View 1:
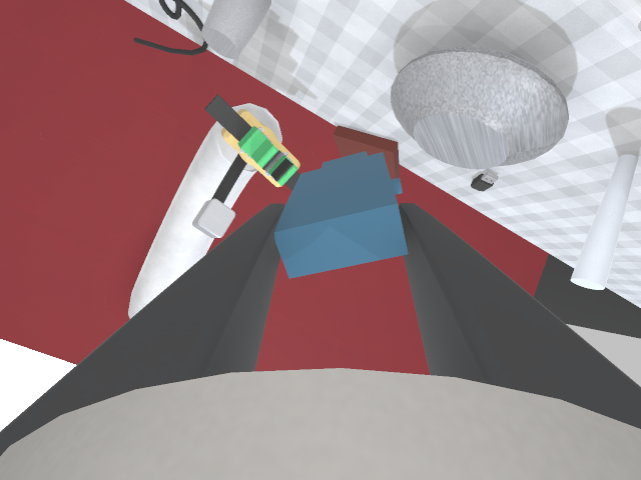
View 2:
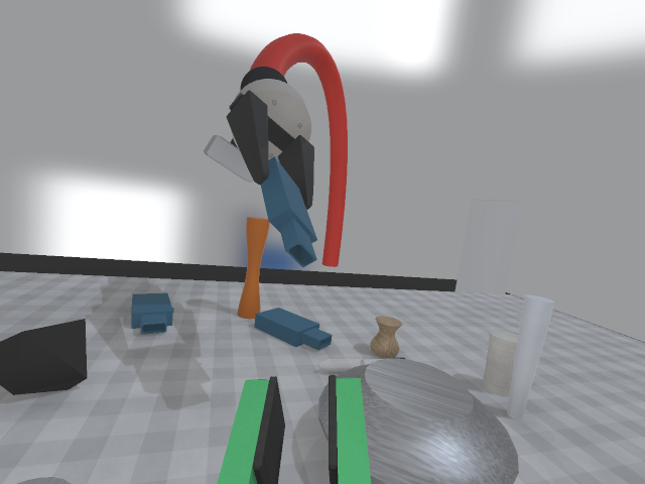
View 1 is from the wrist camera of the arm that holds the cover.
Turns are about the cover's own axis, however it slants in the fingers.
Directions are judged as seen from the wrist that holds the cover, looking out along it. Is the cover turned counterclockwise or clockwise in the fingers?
counterclockwise
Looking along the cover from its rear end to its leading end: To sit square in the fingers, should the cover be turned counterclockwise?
no
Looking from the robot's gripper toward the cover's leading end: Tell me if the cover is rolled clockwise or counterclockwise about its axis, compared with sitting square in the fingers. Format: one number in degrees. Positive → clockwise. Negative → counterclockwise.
-15
